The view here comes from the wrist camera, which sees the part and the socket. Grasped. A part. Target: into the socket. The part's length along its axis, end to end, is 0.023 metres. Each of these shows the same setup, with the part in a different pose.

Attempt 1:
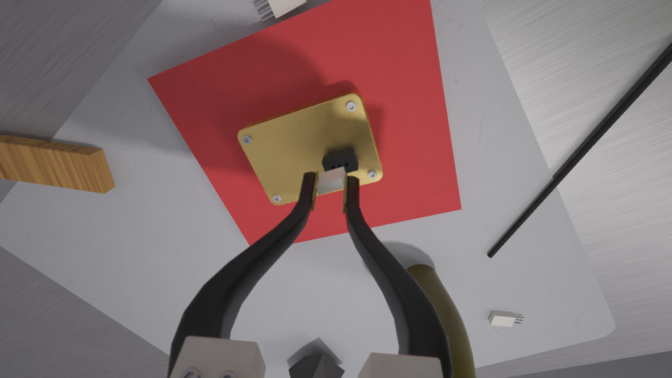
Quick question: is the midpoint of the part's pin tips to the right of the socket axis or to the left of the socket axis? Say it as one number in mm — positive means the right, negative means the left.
-2
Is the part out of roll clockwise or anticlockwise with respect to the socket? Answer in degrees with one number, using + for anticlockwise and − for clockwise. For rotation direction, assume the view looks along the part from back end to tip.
0
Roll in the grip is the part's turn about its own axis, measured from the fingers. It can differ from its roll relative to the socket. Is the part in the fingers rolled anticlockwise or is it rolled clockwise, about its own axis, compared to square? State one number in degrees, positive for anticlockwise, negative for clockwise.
24
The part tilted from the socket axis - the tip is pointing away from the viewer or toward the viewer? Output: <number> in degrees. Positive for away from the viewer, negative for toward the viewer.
7
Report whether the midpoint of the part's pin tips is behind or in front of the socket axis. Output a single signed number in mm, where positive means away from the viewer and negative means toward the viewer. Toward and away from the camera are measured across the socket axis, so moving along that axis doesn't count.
1
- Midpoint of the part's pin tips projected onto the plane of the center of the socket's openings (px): [335, 168]

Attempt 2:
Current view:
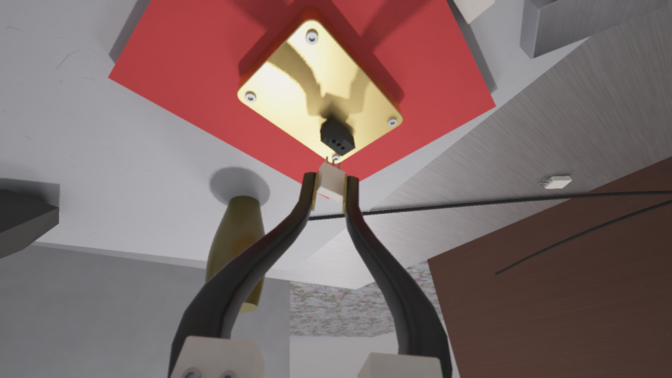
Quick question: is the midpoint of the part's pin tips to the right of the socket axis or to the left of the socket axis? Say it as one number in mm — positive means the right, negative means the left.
-3
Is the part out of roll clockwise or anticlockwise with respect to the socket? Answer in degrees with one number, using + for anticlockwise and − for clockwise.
19
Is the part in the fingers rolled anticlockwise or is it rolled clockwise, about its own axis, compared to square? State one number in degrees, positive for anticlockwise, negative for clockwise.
-26
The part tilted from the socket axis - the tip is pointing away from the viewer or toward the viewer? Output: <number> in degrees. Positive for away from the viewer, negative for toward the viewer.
11
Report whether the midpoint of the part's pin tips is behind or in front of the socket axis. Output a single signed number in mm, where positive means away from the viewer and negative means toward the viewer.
2
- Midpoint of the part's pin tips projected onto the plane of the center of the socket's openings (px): [332, 148]

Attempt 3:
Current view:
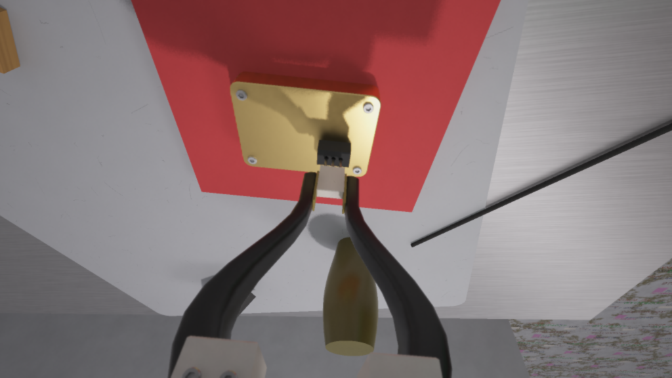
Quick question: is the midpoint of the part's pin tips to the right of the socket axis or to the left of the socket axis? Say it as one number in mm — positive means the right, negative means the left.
0
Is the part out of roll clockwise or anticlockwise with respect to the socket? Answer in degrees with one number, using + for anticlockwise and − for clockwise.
0
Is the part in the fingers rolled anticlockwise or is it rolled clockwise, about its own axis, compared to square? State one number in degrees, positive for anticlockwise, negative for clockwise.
0
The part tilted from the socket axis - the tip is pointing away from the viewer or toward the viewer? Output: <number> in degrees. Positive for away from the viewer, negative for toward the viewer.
0
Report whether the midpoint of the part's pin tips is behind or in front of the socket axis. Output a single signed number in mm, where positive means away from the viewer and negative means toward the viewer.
0
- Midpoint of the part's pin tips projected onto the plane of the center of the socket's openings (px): [333, 158]

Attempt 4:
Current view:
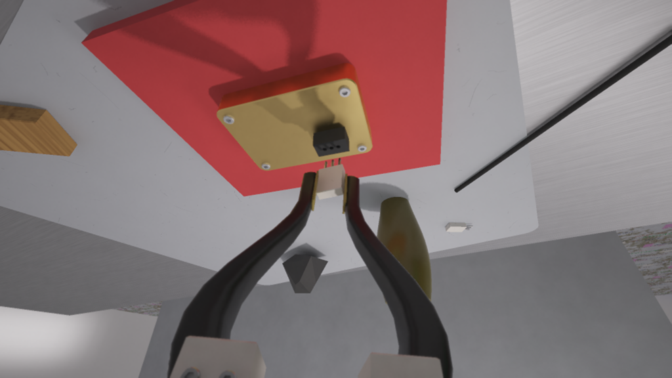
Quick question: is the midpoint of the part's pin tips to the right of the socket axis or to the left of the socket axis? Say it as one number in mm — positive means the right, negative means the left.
1
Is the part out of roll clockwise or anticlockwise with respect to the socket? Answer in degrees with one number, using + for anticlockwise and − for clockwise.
3
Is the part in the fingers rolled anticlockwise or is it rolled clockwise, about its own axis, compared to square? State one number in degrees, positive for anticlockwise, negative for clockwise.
23
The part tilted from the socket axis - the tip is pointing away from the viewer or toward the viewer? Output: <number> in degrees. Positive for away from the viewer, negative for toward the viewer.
13
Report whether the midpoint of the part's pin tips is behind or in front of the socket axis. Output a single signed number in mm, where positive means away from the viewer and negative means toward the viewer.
2
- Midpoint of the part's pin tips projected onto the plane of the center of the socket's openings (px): [332, 150]

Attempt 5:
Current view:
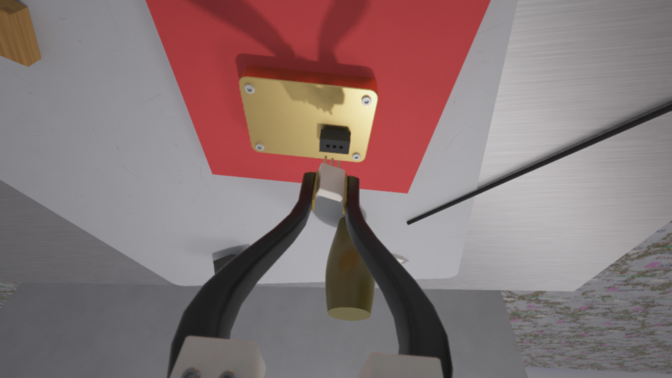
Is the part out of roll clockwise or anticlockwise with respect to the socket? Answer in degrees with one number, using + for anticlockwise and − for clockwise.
-19
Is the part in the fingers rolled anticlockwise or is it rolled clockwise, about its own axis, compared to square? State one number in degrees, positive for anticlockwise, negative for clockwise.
-19
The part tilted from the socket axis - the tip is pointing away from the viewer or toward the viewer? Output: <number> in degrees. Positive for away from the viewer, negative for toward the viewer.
1
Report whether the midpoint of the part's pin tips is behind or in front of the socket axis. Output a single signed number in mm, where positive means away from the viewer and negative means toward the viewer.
-6
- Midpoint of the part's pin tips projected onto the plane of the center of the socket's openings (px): [334, 138]

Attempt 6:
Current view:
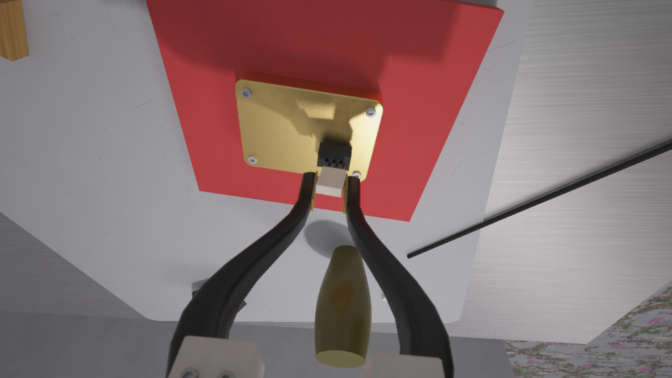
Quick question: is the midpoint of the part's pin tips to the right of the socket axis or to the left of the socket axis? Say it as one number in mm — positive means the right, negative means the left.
2
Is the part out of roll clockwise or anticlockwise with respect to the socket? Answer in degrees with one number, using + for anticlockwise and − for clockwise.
2
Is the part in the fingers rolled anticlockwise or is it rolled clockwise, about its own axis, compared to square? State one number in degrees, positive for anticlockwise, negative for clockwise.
-1
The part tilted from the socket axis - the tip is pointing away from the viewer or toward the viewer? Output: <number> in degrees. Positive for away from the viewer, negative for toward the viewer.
7
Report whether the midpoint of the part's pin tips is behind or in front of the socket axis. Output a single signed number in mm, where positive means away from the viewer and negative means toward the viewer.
1
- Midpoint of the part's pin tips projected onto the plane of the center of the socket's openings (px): [337, 163]

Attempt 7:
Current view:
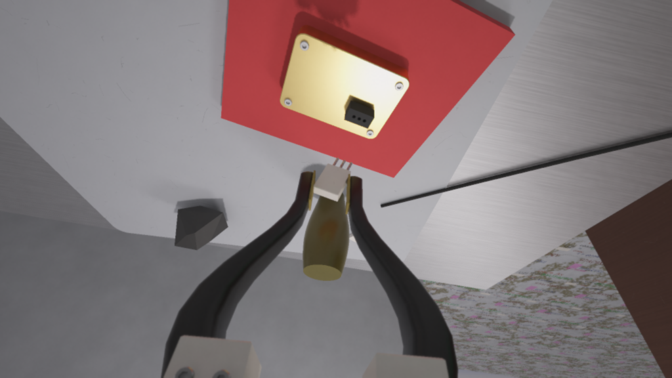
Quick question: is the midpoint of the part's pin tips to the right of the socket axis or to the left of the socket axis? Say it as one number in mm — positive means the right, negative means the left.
-6
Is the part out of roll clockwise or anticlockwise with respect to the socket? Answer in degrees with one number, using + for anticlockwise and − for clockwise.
17
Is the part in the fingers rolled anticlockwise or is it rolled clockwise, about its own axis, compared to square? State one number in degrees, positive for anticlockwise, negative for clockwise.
0
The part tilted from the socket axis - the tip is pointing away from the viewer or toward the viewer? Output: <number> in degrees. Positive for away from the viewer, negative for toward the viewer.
3
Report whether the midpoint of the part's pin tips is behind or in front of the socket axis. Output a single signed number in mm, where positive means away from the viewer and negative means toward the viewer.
-8
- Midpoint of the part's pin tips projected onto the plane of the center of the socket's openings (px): [350, 106]
